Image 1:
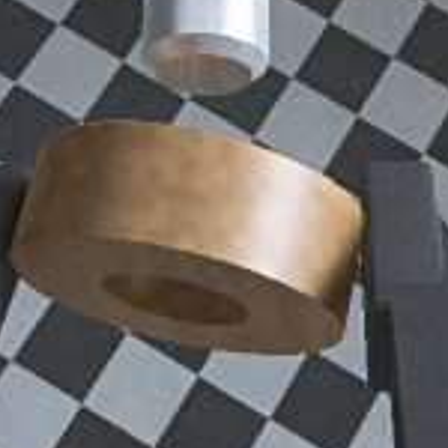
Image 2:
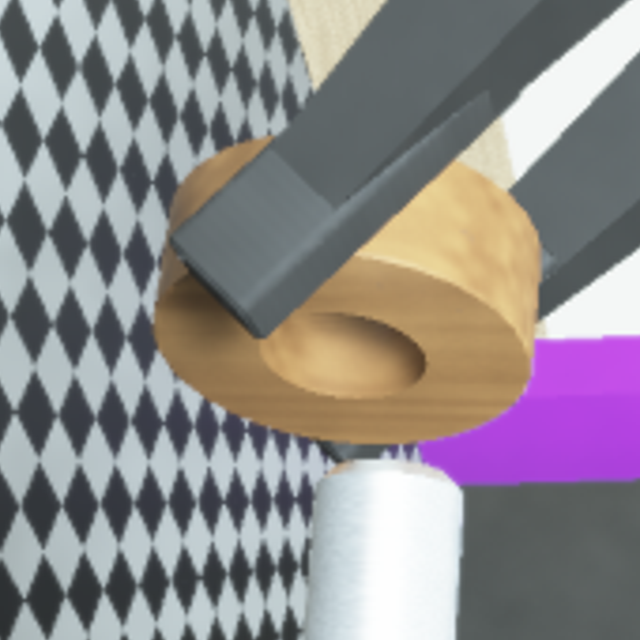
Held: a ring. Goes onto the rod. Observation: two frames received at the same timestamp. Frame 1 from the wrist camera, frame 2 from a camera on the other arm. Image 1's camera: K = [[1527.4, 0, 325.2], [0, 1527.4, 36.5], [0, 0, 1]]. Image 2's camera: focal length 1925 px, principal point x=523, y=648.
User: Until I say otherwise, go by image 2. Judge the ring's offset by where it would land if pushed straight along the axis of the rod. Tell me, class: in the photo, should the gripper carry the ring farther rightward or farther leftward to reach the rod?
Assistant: It should carry it farther rightward.
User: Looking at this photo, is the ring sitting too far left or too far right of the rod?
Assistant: It's sitting too far left.
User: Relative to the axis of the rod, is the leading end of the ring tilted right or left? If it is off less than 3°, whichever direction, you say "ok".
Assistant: ok
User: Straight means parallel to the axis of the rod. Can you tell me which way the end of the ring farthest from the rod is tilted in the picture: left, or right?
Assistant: Right
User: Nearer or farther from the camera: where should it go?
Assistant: nearer
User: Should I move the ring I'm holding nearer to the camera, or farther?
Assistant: I should move it nearer.
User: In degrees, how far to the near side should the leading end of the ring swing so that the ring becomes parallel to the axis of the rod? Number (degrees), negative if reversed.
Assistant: -11
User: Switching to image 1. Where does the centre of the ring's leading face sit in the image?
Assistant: x=202, y=191
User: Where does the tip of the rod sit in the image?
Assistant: x=204, y=75
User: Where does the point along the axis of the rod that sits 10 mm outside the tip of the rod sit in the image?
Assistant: x=201, y=169
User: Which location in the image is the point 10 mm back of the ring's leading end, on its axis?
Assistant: x=179, y=287
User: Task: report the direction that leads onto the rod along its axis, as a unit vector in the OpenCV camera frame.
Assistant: [-0.01, -0.89, 0.45]
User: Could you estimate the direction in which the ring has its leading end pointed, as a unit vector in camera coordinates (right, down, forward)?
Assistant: [0.19, -0.88, 0.44]
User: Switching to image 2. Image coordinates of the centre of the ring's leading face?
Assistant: x=343, y=357
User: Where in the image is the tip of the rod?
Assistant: x=390, y=474
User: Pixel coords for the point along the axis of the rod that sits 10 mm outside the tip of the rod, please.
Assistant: x=398, y=362
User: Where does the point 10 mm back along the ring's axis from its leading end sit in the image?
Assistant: x=354, y=258
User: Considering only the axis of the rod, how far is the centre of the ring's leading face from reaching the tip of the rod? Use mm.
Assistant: 10.4 mm
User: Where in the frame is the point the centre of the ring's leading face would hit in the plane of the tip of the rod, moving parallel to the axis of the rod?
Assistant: x=334, y=473
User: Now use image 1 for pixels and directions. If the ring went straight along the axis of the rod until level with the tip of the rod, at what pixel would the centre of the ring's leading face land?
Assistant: x=205, y=95
